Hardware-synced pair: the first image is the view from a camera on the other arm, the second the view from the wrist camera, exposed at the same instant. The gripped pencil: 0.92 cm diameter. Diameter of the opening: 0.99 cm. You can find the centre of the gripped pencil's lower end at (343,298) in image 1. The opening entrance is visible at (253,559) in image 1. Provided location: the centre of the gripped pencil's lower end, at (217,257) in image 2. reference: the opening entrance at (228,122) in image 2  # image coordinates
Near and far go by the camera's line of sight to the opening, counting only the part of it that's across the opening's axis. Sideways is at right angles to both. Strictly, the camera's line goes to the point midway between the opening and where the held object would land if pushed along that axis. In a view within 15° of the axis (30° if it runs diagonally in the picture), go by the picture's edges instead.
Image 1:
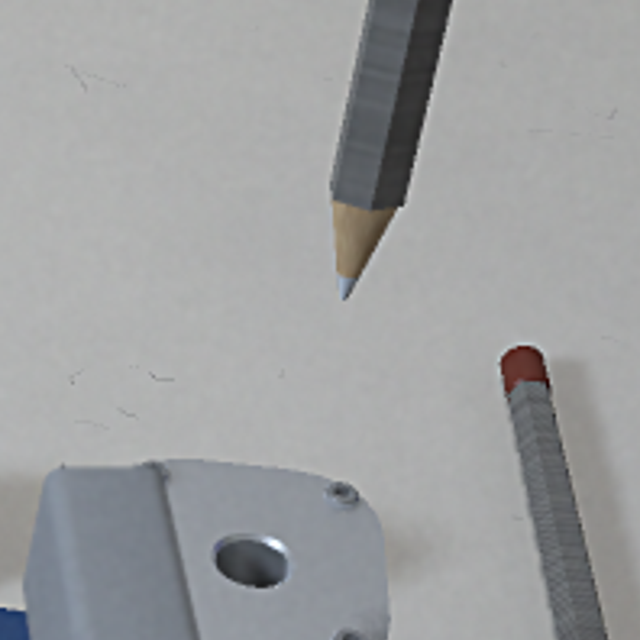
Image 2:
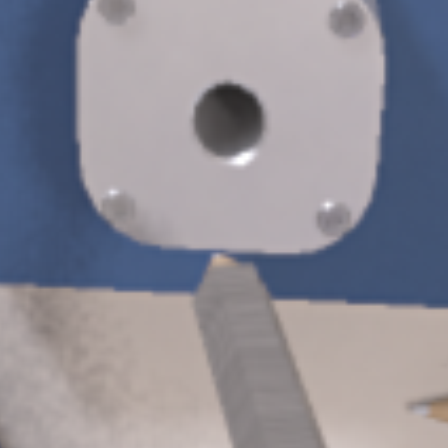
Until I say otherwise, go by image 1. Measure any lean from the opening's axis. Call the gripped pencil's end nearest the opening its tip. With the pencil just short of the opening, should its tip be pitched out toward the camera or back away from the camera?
Back away from the camera
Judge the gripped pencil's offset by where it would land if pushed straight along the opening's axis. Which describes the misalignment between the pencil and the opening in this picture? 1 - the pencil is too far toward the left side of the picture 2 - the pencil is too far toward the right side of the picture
2
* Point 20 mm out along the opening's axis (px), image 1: (280,444)
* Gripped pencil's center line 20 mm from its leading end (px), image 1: (378,140)
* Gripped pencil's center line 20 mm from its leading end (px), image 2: (239,323)
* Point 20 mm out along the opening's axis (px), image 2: (223,168)
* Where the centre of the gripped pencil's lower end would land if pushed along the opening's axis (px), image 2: (228,147)
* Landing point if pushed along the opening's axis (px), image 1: (278,562)
